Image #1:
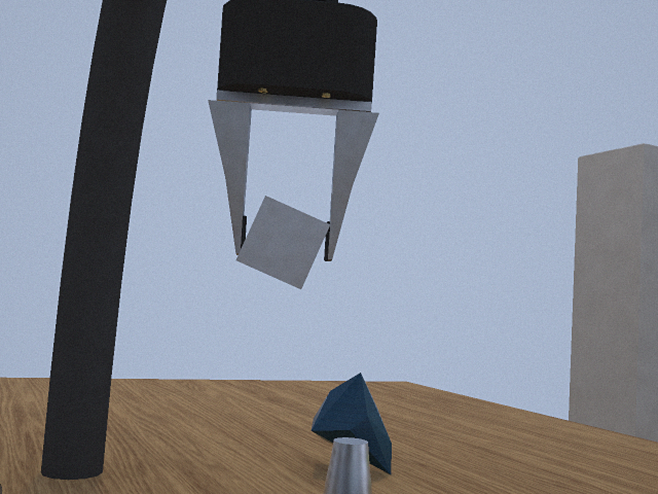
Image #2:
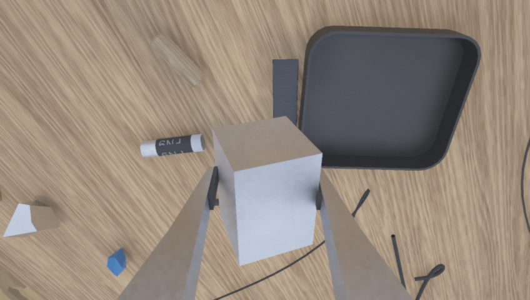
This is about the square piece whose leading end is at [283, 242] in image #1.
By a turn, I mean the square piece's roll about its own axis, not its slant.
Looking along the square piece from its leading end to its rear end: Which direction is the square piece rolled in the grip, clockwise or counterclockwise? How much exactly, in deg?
20° clockwise
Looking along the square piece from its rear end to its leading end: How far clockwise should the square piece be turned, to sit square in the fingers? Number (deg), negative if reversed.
20
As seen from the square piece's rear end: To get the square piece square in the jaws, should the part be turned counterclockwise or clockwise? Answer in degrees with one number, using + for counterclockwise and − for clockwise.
-20
